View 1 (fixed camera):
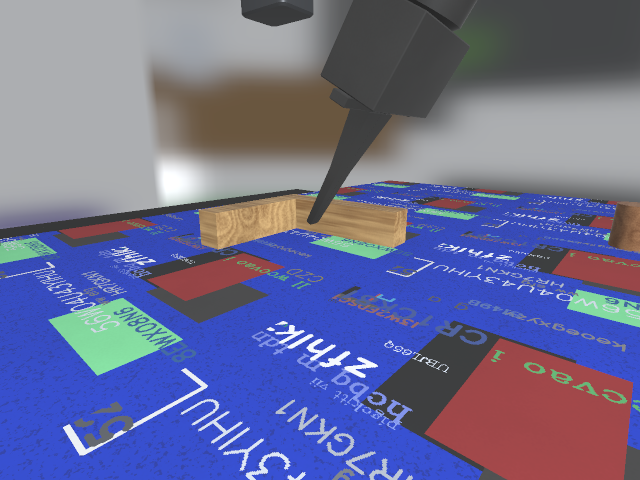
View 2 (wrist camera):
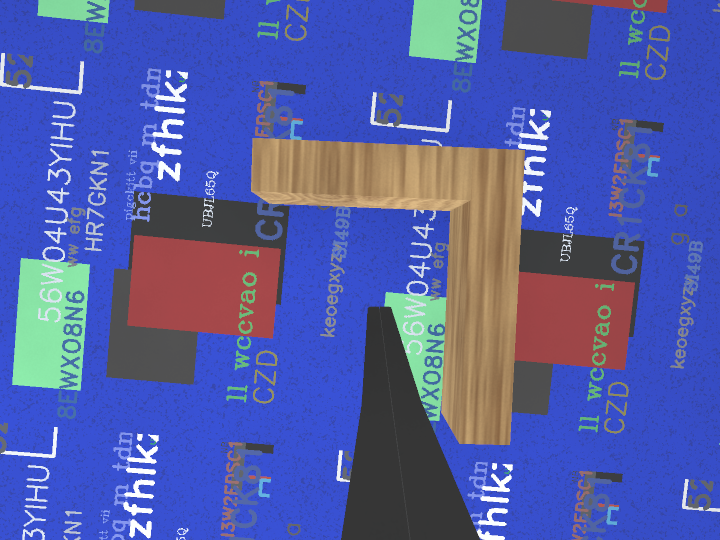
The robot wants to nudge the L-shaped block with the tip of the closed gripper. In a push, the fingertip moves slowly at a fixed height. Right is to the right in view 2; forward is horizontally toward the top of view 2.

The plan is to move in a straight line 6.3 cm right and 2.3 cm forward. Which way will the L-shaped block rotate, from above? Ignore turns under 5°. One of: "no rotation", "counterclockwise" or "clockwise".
counterclockwise

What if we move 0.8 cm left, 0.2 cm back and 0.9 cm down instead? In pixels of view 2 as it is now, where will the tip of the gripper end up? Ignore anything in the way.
(358, 311)

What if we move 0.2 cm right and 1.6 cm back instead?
(383, 348)

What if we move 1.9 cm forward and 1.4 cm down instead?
(376, 264)

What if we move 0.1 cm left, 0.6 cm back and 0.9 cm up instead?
(378, 329)
